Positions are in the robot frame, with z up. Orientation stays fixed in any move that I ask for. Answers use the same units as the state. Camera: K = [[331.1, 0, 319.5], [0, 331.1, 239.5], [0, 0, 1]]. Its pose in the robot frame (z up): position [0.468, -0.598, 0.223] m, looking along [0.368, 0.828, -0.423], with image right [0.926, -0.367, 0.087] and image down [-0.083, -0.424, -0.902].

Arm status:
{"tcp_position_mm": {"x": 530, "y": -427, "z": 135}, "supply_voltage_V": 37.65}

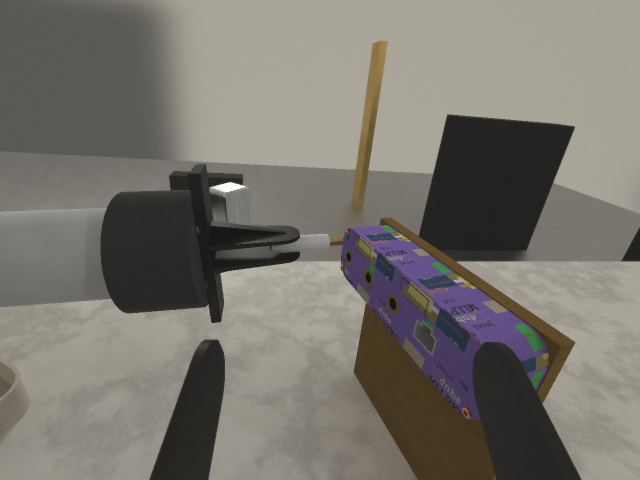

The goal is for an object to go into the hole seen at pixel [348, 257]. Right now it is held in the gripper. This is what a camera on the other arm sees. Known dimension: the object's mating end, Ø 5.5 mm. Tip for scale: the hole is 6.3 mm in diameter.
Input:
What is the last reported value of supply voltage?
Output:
37.65 V

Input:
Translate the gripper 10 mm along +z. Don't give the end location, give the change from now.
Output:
{"x": 0, "y": 0, "z": 10}
